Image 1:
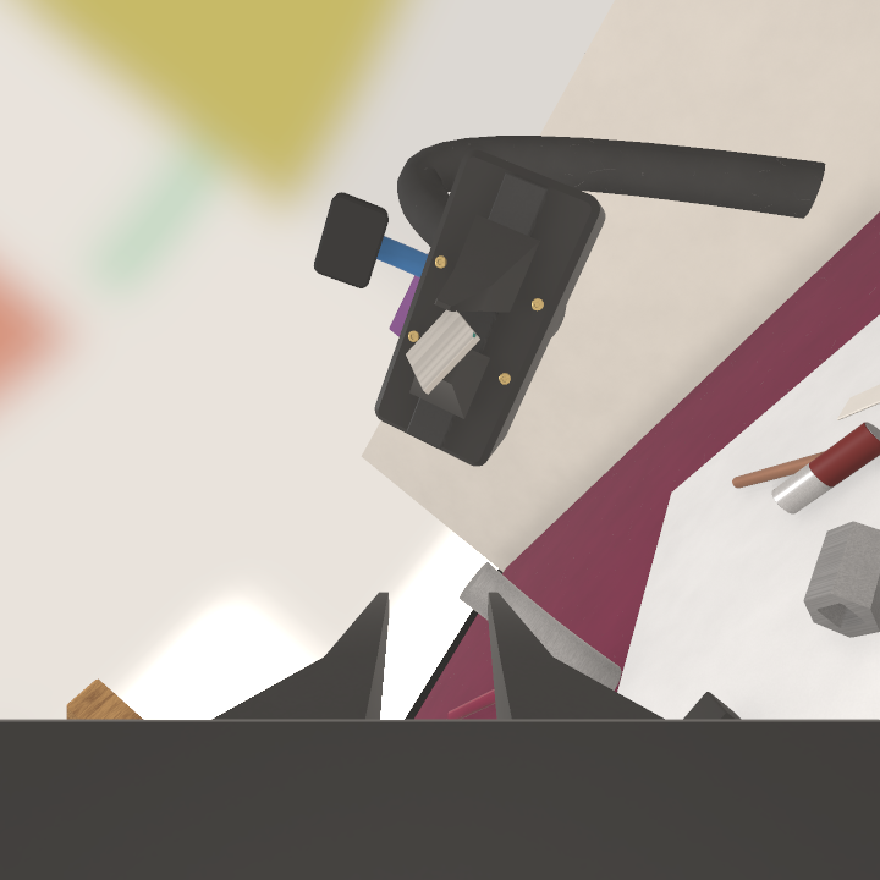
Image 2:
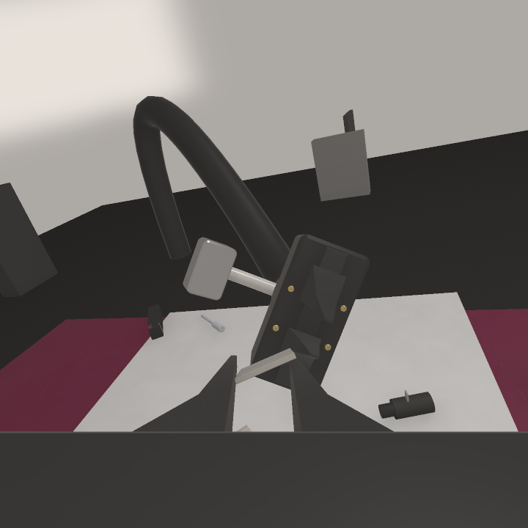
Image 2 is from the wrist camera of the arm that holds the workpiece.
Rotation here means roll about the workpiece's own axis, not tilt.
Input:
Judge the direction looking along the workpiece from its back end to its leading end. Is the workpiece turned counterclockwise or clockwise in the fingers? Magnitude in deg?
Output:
Counterclockwise, 23°

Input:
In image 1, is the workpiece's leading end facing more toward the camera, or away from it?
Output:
Toward
